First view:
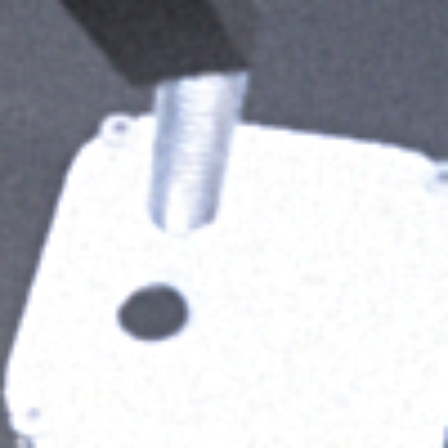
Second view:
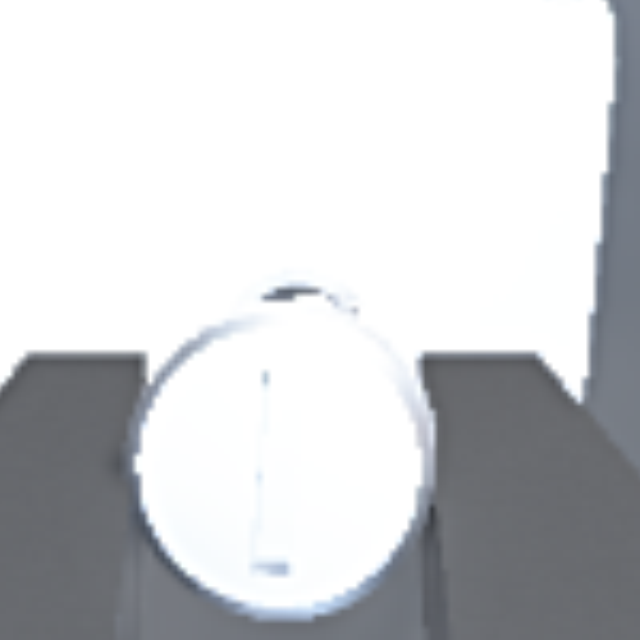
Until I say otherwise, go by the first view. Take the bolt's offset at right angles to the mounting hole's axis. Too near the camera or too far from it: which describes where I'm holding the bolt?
Too near the camera.

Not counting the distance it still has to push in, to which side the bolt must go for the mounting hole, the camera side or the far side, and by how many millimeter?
To the far side, 2.9 mm.

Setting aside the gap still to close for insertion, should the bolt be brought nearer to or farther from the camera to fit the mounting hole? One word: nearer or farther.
farther

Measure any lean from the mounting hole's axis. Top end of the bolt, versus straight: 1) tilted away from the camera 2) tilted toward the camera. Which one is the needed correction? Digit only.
2

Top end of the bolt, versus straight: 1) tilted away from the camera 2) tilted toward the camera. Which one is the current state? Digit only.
1

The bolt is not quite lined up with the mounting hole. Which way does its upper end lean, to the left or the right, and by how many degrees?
To the right, 6°

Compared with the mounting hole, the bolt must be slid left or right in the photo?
Left
